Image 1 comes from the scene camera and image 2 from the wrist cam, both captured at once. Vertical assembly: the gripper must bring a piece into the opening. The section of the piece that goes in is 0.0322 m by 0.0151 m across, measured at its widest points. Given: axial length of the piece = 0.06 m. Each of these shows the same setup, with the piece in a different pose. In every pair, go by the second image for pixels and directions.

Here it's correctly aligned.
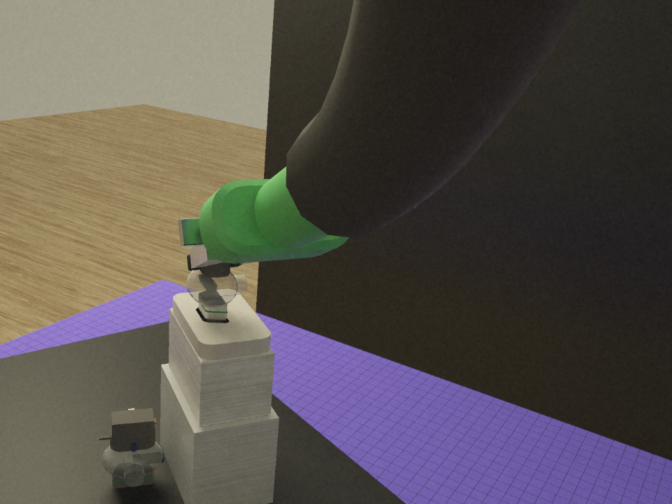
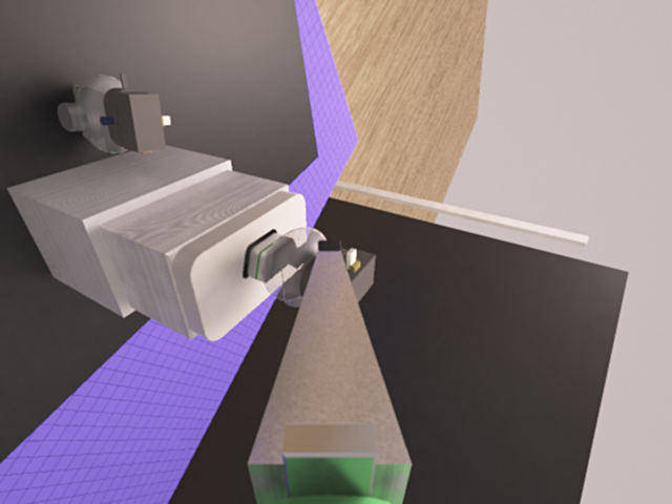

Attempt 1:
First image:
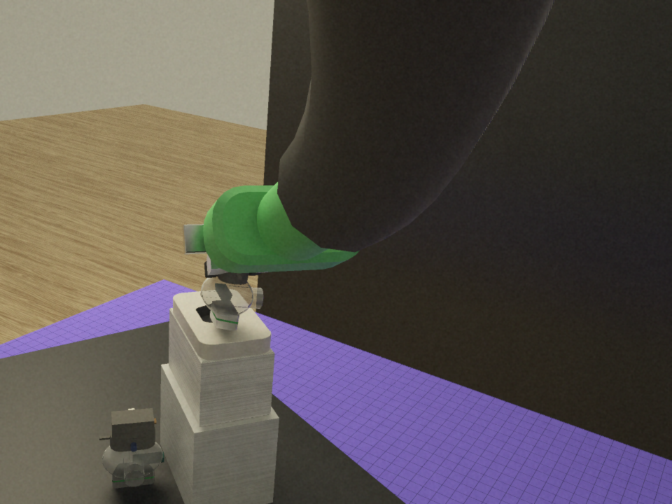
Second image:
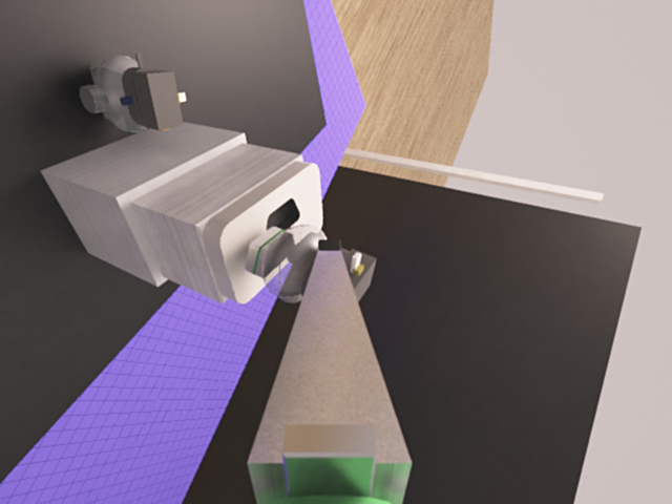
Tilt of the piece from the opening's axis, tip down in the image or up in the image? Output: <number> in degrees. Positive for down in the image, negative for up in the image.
-4
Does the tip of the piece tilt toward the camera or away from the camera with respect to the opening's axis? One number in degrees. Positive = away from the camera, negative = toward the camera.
-7
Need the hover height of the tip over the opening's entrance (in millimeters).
5 mm

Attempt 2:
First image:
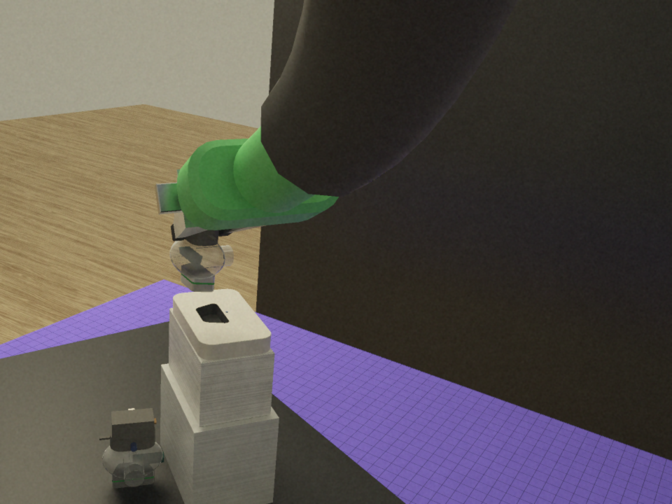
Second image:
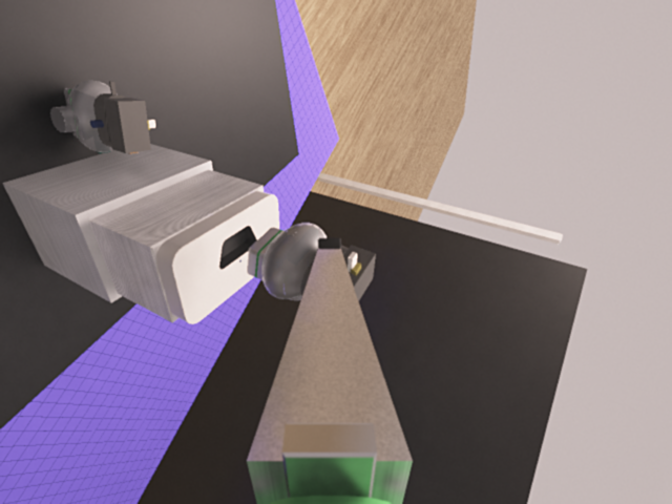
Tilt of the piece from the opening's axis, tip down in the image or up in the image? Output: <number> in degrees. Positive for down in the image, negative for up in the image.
-1
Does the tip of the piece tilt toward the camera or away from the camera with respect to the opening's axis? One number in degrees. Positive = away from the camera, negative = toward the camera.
-3
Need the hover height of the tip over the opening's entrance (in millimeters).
30 mm

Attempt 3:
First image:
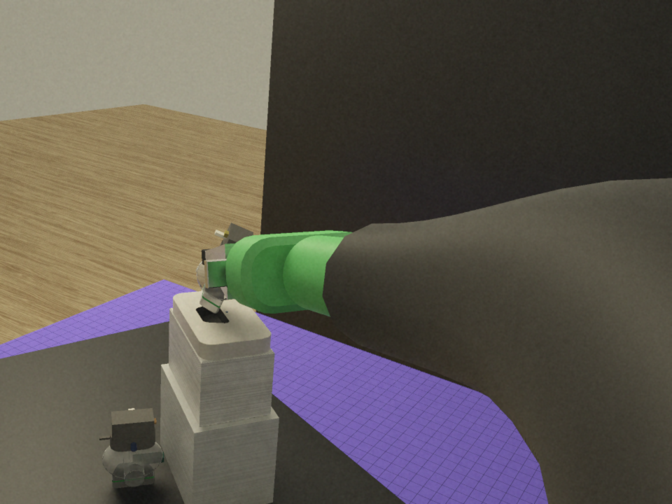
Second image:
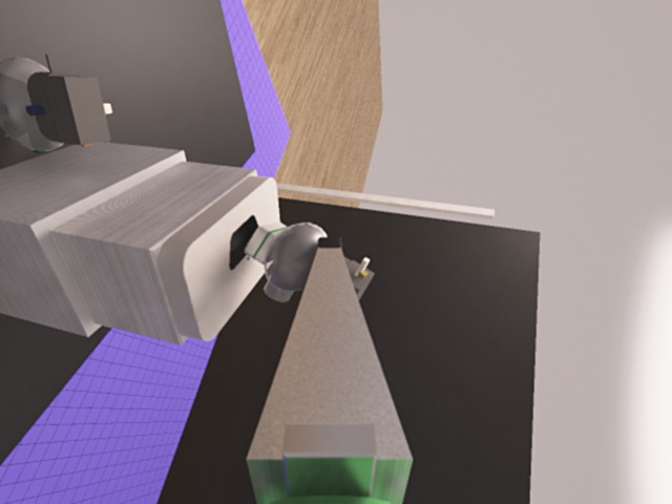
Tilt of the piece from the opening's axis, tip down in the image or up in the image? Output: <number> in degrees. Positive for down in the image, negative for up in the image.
-22
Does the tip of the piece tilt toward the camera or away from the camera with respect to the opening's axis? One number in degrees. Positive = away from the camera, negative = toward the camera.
-2
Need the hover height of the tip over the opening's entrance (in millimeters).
8 mm
